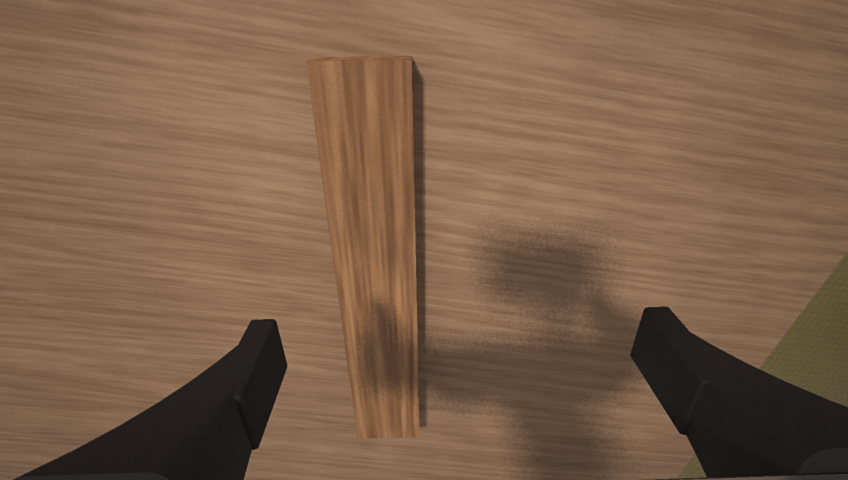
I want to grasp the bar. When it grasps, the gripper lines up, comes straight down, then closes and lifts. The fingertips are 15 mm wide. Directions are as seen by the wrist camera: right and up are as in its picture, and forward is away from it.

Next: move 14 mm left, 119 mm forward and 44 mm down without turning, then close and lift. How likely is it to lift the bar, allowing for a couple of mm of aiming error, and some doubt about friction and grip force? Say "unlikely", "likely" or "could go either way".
likely

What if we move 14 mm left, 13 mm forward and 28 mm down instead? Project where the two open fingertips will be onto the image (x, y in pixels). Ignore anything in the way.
(251, 423) and (567, 412)

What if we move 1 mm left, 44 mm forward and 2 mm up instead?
(319, 309) and (571, 301)
